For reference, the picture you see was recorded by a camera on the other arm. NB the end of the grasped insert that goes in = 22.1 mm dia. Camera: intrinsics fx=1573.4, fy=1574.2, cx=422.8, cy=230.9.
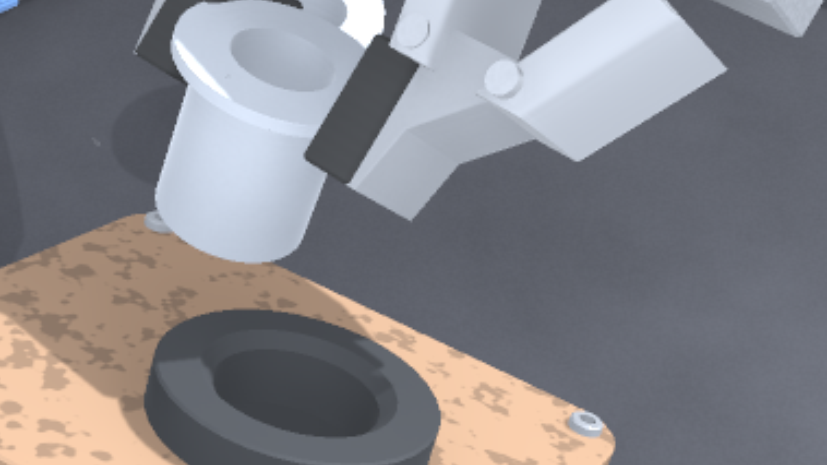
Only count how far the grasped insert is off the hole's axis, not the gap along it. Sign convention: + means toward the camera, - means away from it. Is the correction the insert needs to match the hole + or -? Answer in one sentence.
The correction is +.
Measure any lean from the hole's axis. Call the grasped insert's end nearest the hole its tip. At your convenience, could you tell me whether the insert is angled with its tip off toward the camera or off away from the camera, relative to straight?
Away
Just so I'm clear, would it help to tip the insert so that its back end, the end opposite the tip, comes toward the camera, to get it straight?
No
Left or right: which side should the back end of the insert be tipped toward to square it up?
Left
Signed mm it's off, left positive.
15 mm
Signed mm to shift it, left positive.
-15 mm
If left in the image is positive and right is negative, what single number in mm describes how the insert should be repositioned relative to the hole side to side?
-15 mm
